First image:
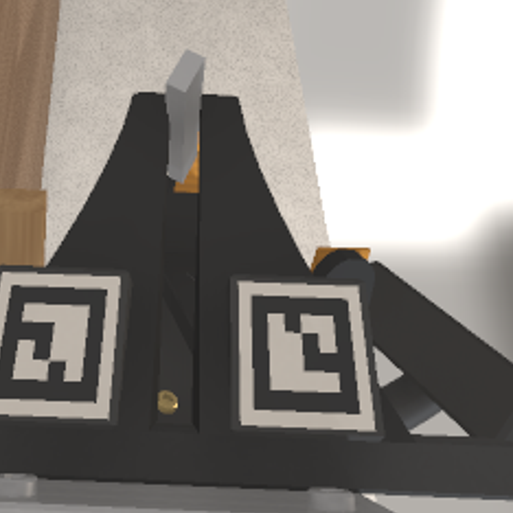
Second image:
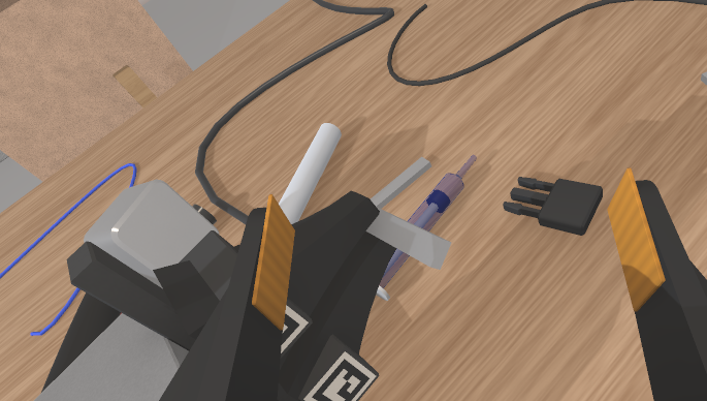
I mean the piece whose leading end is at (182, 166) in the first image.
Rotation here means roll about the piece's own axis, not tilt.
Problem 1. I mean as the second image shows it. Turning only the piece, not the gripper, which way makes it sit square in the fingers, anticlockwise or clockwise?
clockwise
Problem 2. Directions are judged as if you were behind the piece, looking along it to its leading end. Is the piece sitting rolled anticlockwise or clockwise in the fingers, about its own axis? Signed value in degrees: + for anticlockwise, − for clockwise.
-25
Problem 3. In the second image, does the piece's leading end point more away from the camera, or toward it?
toward
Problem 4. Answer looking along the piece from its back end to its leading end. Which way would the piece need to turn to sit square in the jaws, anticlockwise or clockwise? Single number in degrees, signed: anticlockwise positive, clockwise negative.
25
